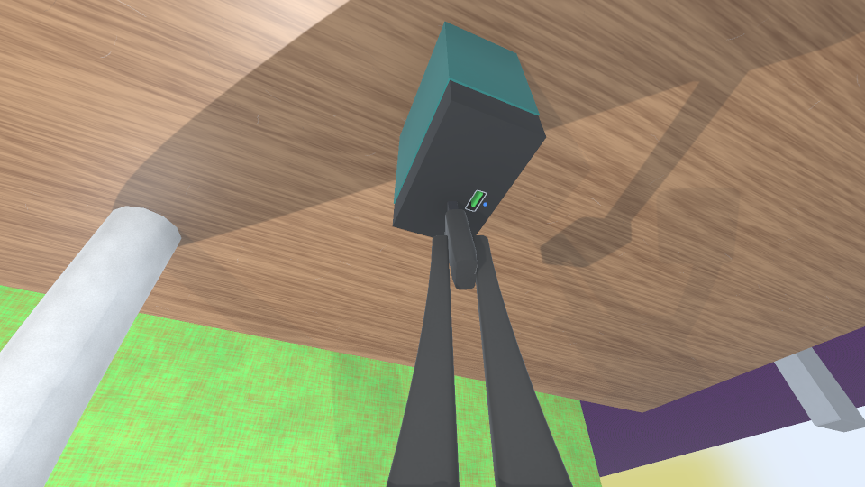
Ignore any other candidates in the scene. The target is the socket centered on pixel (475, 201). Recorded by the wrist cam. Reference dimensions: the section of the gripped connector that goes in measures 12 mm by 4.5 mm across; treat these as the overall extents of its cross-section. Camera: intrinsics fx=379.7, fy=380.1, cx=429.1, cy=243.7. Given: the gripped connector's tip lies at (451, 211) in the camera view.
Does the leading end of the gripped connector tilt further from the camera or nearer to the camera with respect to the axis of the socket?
further
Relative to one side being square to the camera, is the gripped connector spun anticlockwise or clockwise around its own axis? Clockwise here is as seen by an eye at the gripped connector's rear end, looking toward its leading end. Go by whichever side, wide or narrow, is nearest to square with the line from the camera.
clockwise
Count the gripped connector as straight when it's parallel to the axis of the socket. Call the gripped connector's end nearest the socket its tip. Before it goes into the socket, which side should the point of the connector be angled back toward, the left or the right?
It should be angled back toward the right.
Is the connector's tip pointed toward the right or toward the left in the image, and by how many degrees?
Toward the left, 6°
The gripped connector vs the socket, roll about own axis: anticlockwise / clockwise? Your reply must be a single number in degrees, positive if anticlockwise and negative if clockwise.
22
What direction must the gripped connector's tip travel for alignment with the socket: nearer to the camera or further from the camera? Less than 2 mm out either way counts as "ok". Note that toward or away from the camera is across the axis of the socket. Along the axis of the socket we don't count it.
nearer
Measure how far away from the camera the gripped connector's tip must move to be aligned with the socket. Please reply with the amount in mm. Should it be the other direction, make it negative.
-3.1
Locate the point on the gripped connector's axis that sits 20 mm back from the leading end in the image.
(457, 235)
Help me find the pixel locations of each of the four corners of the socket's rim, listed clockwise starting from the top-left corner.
(477, 190), (486, 193), (474, 211), (465, 208)
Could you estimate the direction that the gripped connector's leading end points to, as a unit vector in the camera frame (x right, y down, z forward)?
[-0.08, -0.61, 0.79]
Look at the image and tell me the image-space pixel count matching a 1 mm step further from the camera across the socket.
1.5
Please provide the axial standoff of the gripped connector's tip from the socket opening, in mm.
2.3
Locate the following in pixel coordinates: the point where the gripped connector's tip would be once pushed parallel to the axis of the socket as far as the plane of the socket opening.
(451, 208)
